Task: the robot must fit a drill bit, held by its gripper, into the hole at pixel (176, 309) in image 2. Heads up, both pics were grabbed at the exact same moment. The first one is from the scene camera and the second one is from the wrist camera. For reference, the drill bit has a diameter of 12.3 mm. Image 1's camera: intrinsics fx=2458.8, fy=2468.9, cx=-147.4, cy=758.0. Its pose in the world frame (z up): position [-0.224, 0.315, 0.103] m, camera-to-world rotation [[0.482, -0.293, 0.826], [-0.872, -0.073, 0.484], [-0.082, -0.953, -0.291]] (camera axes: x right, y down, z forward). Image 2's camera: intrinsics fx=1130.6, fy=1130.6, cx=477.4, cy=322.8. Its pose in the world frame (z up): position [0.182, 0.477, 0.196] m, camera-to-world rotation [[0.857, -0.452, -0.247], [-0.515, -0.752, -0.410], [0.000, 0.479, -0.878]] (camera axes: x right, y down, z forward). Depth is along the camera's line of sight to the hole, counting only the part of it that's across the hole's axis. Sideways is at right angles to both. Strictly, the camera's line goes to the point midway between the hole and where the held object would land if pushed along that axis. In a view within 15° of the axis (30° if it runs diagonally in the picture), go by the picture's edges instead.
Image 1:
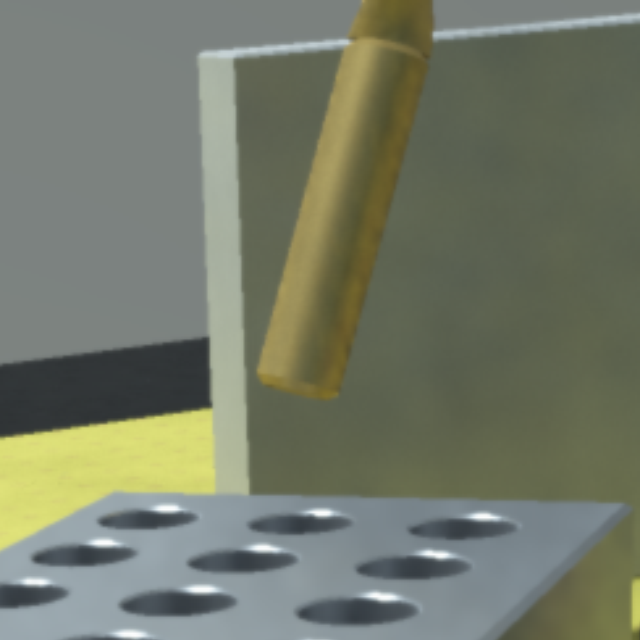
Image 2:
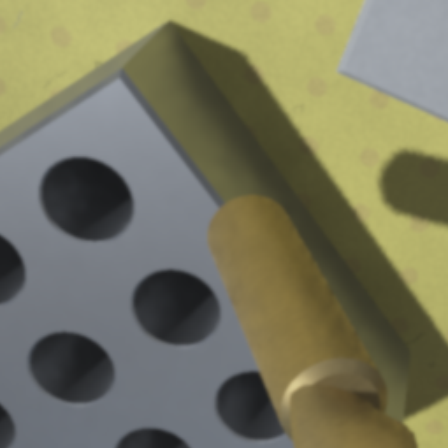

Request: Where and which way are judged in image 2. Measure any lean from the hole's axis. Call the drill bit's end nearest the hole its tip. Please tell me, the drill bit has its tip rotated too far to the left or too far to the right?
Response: Too far to the left.
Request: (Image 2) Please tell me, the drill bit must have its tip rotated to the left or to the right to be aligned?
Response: To the right.
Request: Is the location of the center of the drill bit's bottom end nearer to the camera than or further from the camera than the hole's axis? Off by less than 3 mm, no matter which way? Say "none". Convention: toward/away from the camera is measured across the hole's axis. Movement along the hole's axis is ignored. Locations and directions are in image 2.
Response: Nearer
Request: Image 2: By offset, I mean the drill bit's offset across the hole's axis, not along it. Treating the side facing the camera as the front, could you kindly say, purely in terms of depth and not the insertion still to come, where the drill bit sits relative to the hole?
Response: In front of it
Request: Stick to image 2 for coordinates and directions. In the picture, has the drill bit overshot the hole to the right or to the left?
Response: It has overshot to the right.
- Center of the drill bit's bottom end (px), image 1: (295, 392)
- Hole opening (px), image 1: (301, 522)
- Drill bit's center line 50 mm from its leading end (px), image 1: (388, 49)
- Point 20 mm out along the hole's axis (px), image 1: (297, 376)
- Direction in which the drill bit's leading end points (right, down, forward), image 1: [-0.25, 0.96, 0.12]
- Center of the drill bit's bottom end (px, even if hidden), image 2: (248, 231)
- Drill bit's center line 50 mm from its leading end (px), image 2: (337, 411)
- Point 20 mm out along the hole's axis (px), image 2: (144, 372)
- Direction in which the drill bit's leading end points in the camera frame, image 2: [-0.36, -0.46, 0.81]
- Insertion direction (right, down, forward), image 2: [0.00, -0.48, 0.88]
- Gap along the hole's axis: 13.7 mm
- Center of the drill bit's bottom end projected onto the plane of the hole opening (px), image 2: (263, 195)
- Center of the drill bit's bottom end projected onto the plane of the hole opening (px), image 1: (298, 485)
